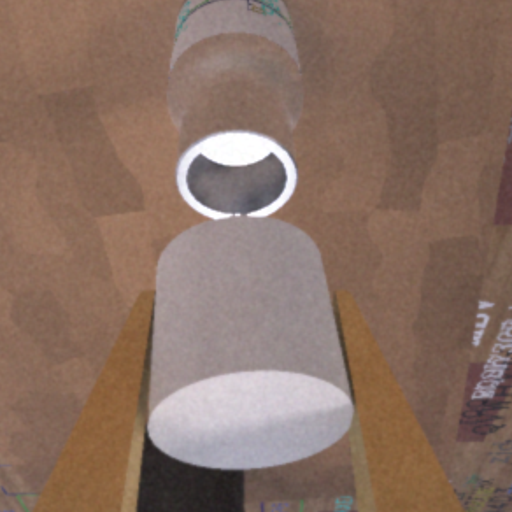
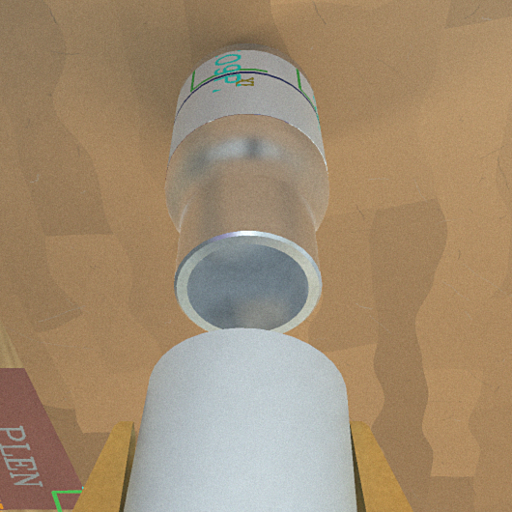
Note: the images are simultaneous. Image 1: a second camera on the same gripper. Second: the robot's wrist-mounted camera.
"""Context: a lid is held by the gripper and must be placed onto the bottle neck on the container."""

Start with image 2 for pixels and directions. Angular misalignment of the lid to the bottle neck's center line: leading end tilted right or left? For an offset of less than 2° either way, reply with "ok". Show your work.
Leading end at (247, 396)
10 mm back along its center line: (243, 454)
If it were straight, that would be at (247, 454)
The difference has a component of 3.5 px left
At about 7.2 px/mm, that's 3.5 / 7.2 = 0.5 mm
Its tail end leans asin(0.5 / 10) = 3° that way, so its leading end points right
So: Right
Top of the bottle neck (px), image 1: (236, 180)
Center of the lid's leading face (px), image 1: (239, 270)
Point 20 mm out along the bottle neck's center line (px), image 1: (237, 254)
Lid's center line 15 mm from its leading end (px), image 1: (245, 346)
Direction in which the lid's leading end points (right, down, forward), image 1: [-0.06, -0.62, 0.78]
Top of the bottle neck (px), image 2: (247, 290)
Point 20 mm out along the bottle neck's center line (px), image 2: (248, 380)
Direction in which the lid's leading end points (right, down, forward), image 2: [0.06, -0.60, 0.80]
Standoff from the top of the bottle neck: 23.4 mm
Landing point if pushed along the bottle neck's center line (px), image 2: (246, 289)
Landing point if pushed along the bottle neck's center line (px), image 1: (237, 181)
